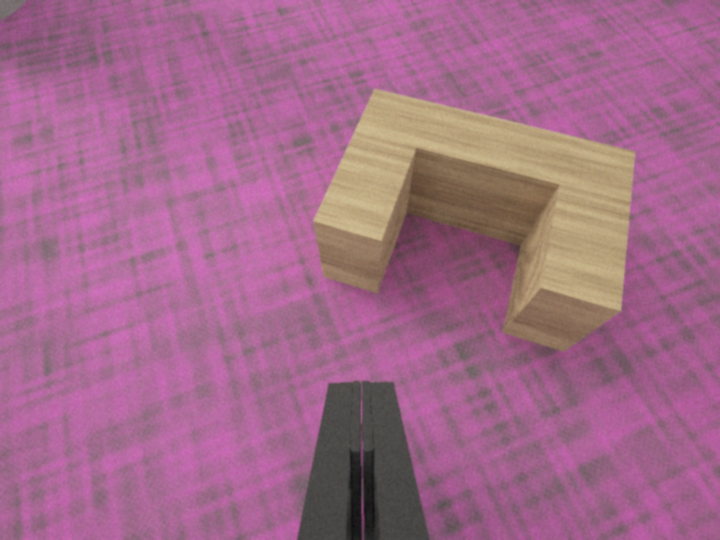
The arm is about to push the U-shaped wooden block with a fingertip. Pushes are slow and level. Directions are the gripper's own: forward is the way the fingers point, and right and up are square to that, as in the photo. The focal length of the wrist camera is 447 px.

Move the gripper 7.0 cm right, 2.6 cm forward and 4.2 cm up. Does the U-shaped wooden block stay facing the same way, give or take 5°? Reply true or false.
false
